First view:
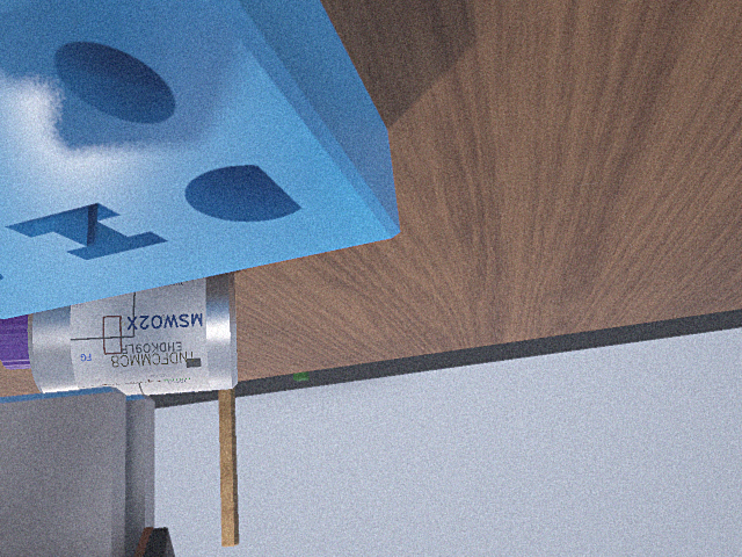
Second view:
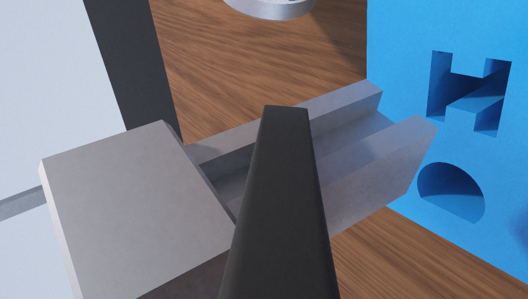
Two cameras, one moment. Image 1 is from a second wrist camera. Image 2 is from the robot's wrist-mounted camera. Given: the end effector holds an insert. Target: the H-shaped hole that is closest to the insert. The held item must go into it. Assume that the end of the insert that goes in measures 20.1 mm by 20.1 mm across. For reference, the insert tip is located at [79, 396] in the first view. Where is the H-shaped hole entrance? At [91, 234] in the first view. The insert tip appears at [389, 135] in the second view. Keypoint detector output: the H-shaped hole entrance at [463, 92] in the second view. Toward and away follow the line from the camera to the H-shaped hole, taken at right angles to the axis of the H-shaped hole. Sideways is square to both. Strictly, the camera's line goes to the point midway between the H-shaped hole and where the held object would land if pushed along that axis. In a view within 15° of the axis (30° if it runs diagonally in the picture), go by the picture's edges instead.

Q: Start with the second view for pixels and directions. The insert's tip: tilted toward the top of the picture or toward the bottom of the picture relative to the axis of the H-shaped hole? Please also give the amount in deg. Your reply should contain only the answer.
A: down, 2°

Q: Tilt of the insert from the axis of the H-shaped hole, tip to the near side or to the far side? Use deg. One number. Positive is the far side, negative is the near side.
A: -1

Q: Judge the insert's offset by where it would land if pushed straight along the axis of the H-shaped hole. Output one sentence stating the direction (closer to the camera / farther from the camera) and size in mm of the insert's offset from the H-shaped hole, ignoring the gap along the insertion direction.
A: The insert is 0.8 mm closer to the camera.

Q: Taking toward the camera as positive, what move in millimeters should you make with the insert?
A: -0.8 mm

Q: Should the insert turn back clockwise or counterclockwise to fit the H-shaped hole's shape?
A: counterclockwise

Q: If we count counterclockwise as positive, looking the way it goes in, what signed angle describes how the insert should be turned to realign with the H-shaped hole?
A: 18°
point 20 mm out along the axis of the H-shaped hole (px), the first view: [86, 332]
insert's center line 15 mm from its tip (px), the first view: [76, 483]
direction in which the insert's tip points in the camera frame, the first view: [-0.10, -0.96, 0.27]
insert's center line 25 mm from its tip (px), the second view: [305, 175]
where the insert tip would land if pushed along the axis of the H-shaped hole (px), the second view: [466, 93]
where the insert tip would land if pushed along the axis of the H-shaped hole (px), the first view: [88, 232]
